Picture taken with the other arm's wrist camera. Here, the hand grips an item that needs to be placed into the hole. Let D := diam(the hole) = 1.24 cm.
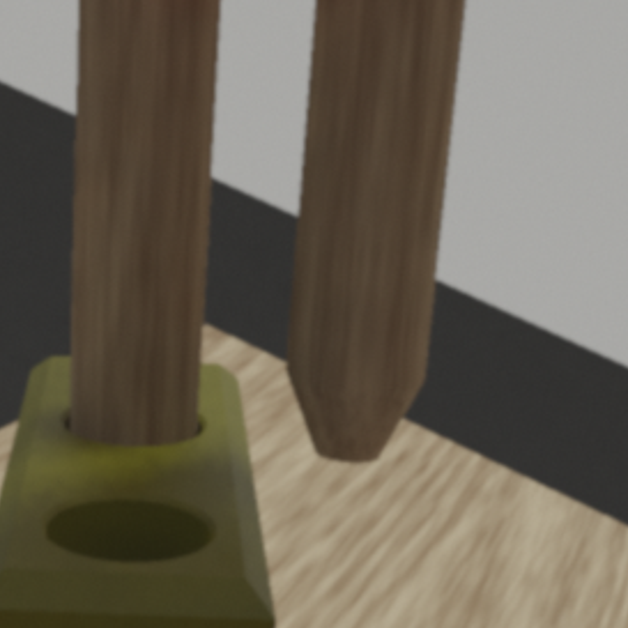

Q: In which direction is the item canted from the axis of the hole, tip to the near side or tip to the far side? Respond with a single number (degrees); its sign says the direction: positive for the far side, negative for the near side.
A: -5
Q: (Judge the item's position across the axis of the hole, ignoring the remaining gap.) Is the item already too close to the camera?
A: No
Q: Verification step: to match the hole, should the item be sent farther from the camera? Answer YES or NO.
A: NO
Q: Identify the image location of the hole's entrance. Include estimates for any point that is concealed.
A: x=128, y=525
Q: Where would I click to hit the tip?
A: x=347, y=454
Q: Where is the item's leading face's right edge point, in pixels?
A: x=379, y=456
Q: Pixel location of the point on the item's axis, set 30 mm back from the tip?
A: x=382, y=81
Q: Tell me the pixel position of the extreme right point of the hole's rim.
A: x=210, y=531
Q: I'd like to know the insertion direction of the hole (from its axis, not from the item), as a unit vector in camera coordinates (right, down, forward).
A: [-0.05, 0.92, 0.39]
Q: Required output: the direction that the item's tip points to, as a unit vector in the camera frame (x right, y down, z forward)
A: [-0.06, 0.95, 0.31]
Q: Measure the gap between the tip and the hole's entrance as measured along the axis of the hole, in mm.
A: 1 mm
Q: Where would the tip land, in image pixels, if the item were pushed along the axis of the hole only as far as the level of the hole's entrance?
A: x=346, y=465
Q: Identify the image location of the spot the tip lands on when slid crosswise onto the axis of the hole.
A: x=129, y=513
